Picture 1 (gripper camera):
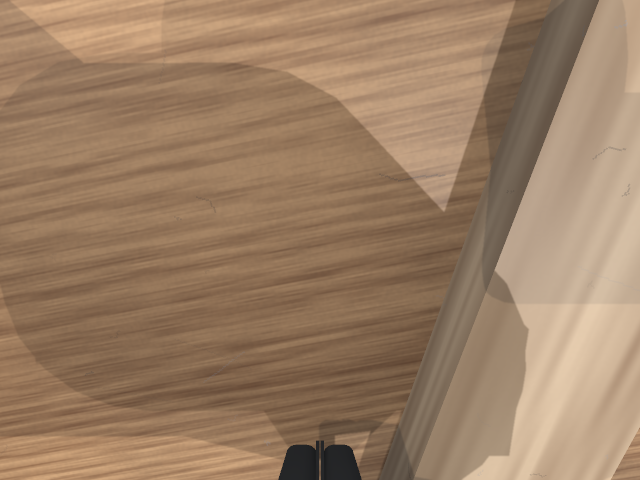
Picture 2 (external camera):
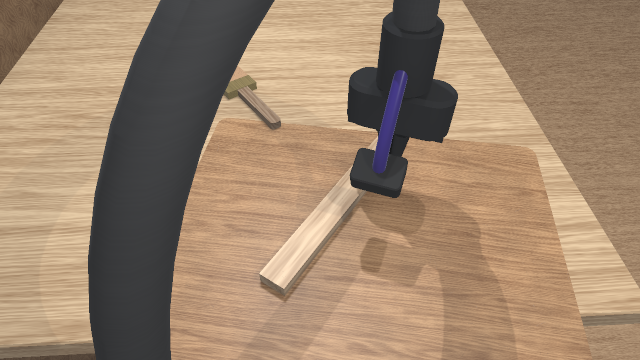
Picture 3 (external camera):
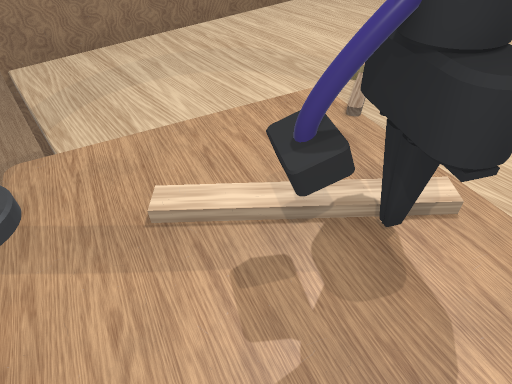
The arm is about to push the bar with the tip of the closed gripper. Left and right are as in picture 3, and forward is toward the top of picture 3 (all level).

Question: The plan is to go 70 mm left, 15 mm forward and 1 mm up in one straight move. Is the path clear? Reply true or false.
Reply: false
